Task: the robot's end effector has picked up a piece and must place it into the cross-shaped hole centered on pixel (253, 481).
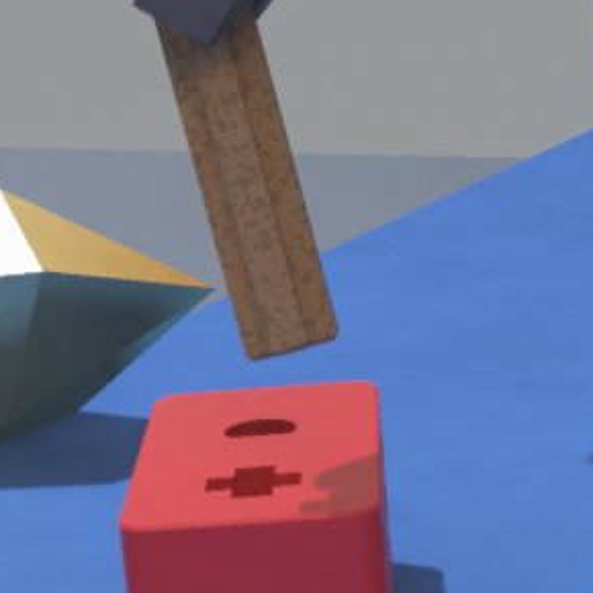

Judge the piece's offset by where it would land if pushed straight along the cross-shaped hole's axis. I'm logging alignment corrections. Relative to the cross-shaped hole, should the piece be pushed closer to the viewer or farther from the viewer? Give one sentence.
It should be pushed farther from the viewer.

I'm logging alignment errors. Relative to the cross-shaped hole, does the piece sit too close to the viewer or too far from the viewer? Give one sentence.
It sits too close to the viewer.

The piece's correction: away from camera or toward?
Away from the camera.

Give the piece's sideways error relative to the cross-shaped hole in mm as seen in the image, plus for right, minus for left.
+8.0 mm

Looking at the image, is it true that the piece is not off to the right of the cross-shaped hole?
No

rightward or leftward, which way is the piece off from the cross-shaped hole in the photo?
rightward

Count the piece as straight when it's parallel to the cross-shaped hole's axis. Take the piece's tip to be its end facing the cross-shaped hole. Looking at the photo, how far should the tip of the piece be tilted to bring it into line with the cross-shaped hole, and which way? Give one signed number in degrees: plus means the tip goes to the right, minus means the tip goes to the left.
-10°

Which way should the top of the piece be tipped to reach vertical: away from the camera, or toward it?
toward

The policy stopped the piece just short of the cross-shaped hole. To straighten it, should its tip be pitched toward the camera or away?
Its tip should be pitched away from the camera.

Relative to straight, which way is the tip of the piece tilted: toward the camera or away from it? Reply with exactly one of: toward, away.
toward
